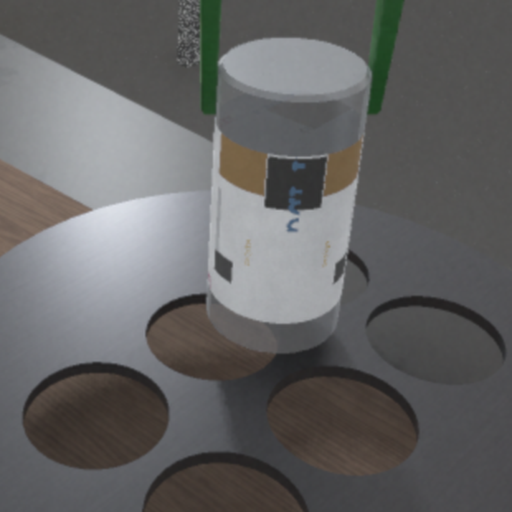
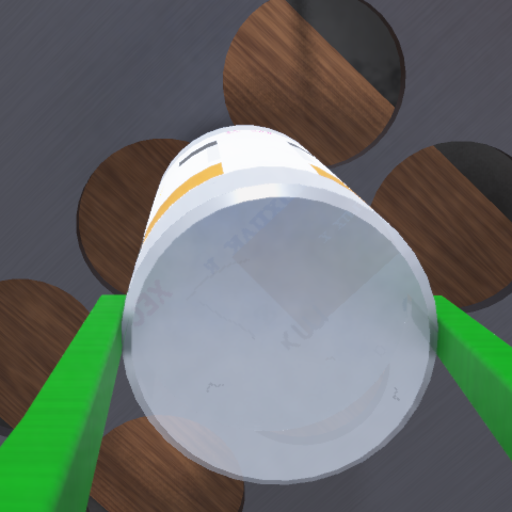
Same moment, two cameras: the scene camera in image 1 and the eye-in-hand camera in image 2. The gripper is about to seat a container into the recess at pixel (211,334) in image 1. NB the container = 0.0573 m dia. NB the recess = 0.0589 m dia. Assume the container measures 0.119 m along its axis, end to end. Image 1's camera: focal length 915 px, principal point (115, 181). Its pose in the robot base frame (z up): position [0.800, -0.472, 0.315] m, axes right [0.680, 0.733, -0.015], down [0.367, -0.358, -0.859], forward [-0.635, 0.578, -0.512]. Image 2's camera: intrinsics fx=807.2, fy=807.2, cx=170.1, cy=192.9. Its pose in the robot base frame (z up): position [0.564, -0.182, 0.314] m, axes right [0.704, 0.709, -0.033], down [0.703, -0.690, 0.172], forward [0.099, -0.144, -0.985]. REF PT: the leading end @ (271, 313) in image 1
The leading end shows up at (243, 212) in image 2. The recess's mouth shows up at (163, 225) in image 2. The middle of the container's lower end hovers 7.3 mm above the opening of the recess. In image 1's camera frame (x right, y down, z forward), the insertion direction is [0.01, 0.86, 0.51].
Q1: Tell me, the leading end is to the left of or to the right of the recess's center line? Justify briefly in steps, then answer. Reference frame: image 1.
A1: Leading end at (271, 313), recess at (211, 334)
Gap along the axis ≈ 7.3 mm
Pushed straight in, it lands at (270, 326)
Its miss has a component of 57.4 px to the right
Scale that way ≈ 2.27 px/mm
Offset = 57.4 / 2.27 = 25.3 mm
Answer: right

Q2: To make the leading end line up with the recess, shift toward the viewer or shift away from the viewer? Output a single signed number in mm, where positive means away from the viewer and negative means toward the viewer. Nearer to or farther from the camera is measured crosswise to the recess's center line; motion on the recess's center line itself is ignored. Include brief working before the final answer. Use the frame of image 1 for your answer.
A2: Image 1: leading end at (271, 313), recess at (211, 334)
Image 2: leading end at (243, 212), recess at (163, 225)
Let g be the gap along the axis, d the offset away from image 1's camera, and s the offset to the right in image 1
s ≈ 25.2 mm
In image 1 it looks 11.0 mm out along the axis: 0.76 g + 0.64 d - 0.03 s = 11.0
In image 2 it looks -9.2 mm out along the axis: 0.22 g - 0.97 d - 0.07 s = -9.2
Solving: g = 7.6 mm, d = 9.4 mm
Answer: -9.4
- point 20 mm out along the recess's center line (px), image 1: (213, 298)
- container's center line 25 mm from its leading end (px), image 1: (275, 267)
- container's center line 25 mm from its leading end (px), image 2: (247, 229)
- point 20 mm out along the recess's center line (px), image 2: (160, 239)
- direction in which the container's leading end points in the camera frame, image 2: [0.03, -0.17, 0.98]
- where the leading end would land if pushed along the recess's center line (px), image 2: (241, 208)
